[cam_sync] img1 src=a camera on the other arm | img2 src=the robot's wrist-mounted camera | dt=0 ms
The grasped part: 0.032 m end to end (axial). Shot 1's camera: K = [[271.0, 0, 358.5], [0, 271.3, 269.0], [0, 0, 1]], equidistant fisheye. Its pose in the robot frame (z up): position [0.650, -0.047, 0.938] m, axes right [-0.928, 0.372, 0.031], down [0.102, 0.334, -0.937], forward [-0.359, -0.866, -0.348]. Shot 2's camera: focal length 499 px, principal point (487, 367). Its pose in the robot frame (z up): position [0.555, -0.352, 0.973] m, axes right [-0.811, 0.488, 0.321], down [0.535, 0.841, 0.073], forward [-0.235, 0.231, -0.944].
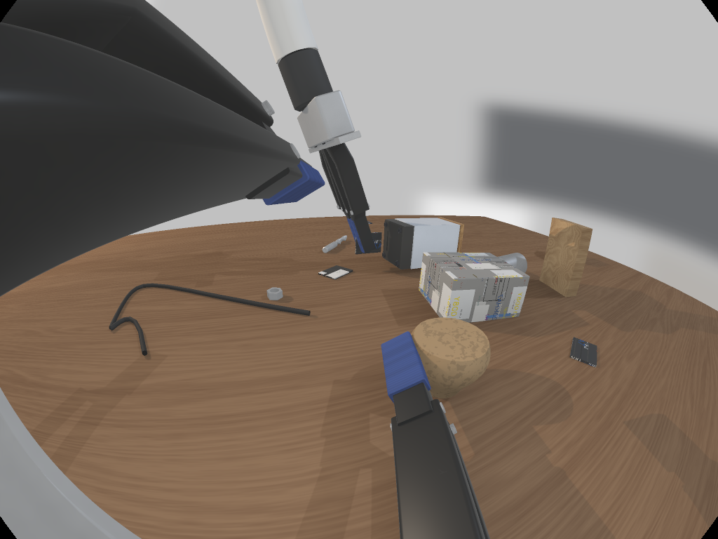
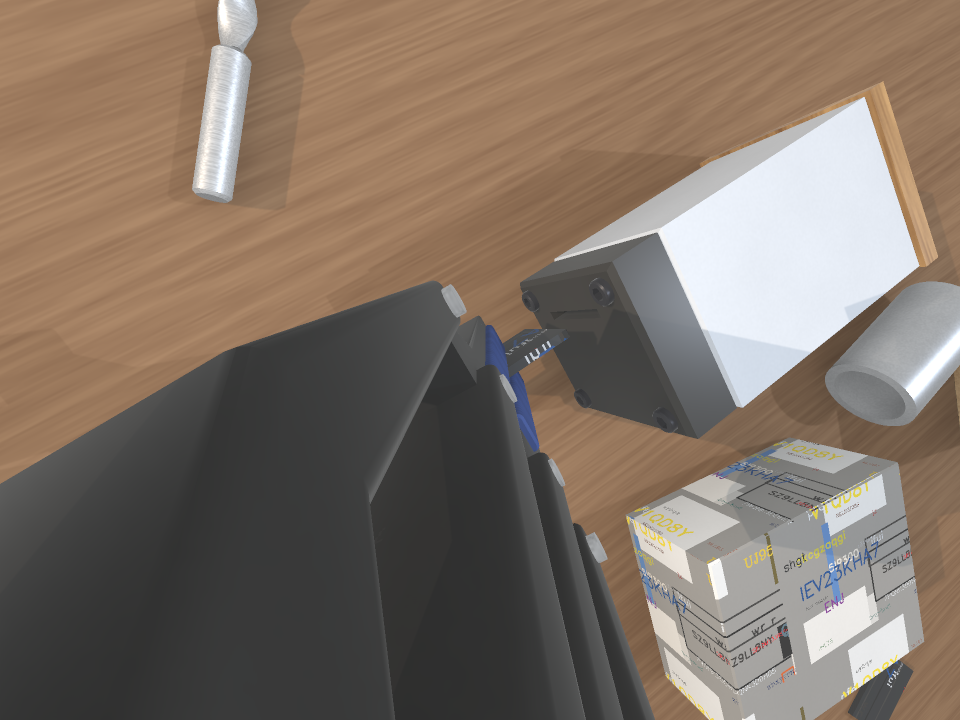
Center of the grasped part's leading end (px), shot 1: (381, 242)
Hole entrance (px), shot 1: (387, 240)
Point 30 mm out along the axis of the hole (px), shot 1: (364, 242)
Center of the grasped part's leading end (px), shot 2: (545, 332)
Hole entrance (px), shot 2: (573, 314)
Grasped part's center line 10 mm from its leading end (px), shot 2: (514, 353)
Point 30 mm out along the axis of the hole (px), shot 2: (477, 378)
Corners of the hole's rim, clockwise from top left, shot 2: (550, 312), (596, 308), (601, 318), (554, 319)
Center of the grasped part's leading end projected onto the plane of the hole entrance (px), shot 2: (571, 315)
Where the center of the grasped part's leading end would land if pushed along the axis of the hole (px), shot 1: (387, 241)
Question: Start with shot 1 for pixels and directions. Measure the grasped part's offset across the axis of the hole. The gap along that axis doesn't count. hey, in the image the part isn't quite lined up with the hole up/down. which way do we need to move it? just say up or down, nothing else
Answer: up
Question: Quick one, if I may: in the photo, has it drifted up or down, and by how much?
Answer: Down, 1.0 mm
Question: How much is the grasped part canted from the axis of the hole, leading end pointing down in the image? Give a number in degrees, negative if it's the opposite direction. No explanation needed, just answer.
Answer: 0
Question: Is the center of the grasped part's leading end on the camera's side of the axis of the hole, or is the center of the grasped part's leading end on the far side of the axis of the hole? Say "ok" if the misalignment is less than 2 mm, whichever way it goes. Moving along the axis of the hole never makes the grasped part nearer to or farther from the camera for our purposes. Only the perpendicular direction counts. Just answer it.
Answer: ok
